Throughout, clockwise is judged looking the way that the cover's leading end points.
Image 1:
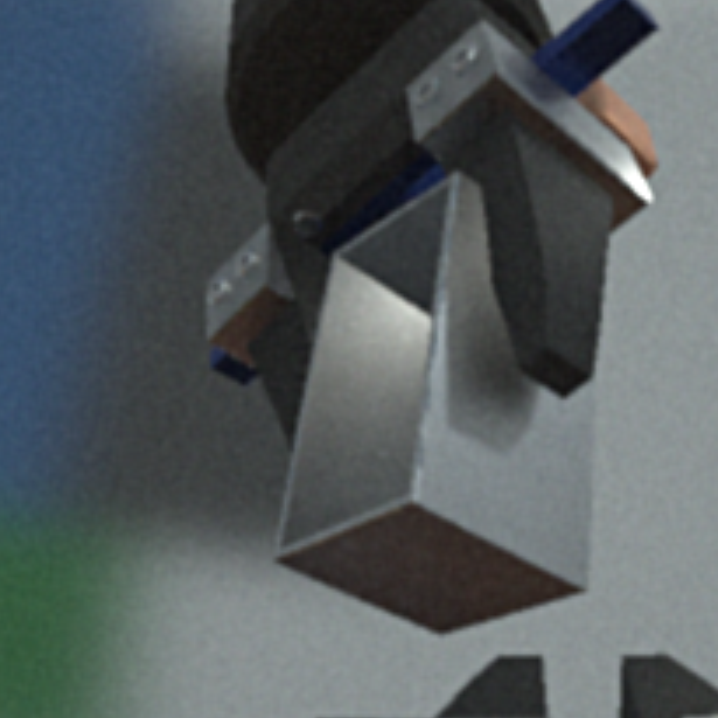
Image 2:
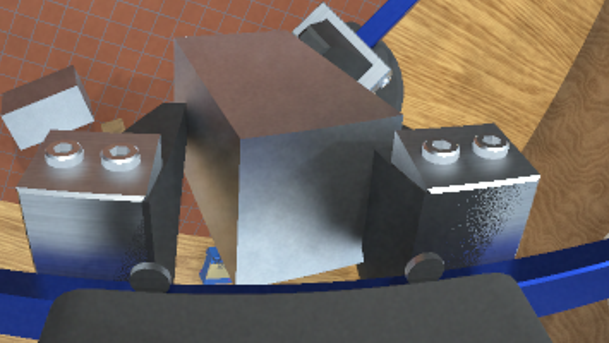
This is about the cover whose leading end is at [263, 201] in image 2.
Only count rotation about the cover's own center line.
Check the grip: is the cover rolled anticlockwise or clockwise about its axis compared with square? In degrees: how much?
anticlockwise, 16°

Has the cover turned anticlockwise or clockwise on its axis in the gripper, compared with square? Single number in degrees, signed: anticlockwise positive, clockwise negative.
16
